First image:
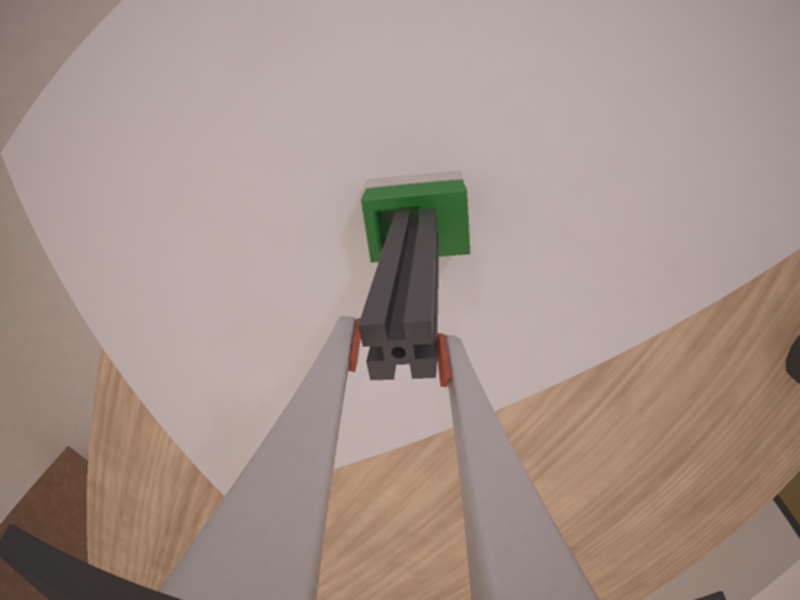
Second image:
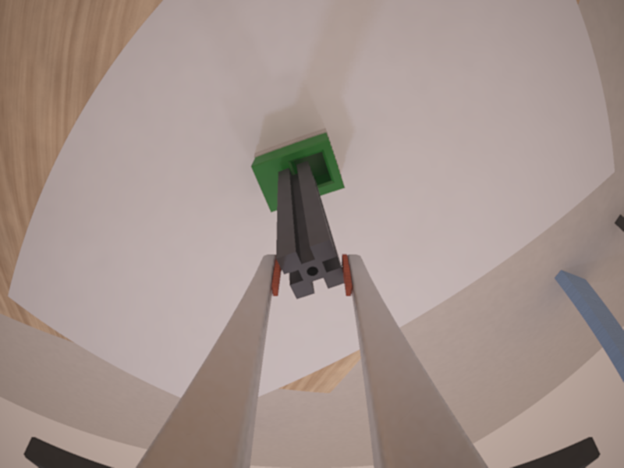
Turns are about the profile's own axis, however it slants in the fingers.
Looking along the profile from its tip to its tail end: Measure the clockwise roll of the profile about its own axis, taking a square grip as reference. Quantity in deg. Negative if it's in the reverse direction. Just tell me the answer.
20
